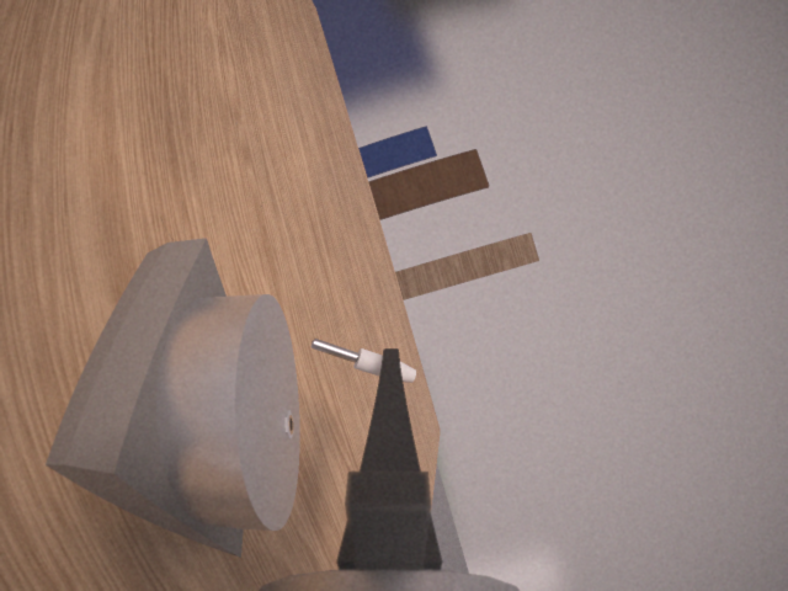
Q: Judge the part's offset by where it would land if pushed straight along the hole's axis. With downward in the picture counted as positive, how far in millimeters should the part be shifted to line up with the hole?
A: +29.9 mm

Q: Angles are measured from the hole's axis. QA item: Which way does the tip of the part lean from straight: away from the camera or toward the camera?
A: The tip leans 15° toward the camera.

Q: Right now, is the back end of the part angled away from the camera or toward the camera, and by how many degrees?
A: Away from the camera, 15 degrees

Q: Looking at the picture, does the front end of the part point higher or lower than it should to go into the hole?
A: higher
